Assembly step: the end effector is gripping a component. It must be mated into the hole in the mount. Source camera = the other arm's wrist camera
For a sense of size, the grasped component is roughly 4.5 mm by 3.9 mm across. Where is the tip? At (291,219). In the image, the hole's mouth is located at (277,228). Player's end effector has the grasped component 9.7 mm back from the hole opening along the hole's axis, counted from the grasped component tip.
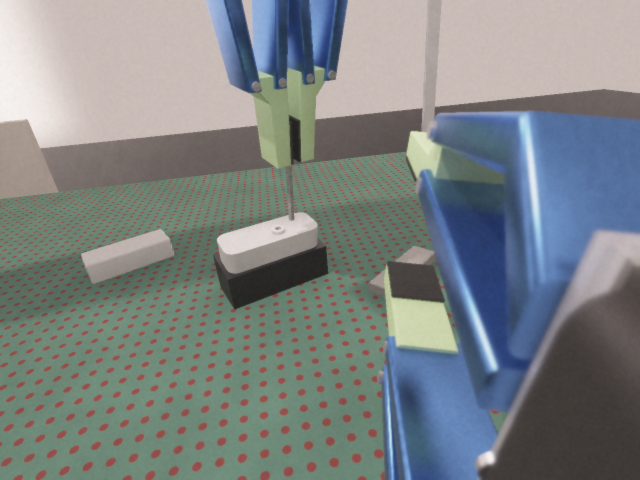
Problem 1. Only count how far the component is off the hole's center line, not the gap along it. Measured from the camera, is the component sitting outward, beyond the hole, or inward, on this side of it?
Inward
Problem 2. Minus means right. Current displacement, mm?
-10.1 mm
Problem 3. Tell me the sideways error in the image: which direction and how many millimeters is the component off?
Right, 10.1 mm
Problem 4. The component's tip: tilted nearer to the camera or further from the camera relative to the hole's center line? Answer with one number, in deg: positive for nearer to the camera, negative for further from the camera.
0
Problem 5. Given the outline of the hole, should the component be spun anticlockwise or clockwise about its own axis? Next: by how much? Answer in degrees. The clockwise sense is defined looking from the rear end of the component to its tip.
Can't tell exactly from this view: probably between 34 deg clockwise and 35 deg anticlockwise. A closer look or another angle would help.
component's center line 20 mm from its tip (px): (290,194)
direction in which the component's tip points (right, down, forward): [0.00, 0.82, 0.57]
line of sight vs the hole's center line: 57 deg
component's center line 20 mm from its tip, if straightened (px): (290,194)
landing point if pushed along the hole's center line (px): (292,231)
